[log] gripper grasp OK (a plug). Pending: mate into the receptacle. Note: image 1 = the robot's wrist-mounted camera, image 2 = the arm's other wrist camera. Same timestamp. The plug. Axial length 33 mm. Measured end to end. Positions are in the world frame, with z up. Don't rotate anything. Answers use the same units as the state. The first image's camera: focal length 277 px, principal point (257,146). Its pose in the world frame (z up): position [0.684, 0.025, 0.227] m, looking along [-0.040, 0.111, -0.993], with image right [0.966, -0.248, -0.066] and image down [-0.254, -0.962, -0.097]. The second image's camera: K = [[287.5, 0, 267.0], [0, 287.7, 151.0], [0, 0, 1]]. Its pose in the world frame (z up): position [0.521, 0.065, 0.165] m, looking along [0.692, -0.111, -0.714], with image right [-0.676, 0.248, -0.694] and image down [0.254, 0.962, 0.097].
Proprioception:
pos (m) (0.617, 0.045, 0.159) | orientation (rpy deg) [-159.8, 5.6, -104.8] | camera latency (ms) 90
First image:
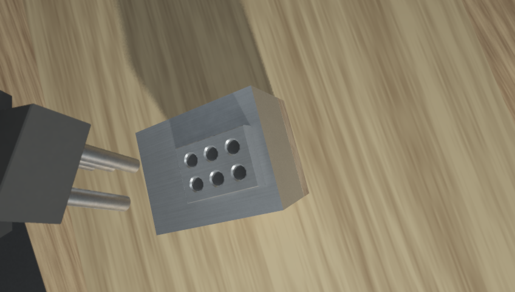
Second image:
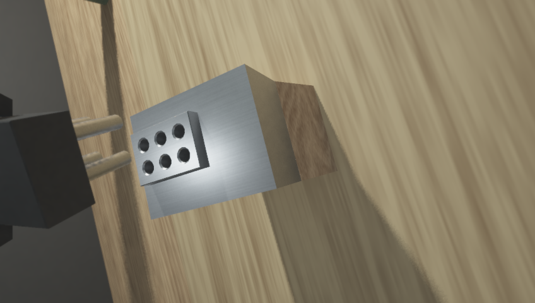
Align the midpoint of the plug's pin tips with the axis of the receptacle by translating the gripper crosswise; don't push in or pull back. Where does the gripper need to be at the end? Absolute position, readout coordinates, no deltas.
(0.629, 0.044, 0.164)
